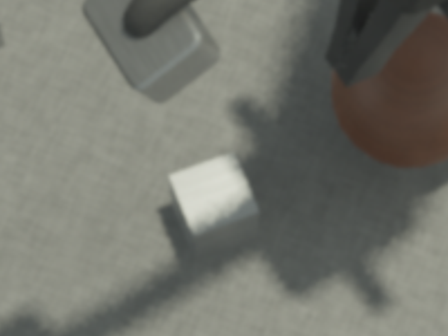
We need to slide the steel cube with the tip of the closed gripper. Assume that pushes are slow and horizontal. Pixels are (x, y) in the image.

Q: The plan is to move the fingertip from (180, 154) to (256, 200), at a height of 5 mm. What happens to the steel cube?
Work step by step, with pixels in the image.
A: In the image, it goes mostly right.
The center of mass is at (214, 206). Projected to the push's height, it's at (214, 215).
The push's line passes above the center of mass.
Pushing right, above the center of mass, turns it clockwise.
Answer: It slides, and turns clockwise by about 45° (seen from above).
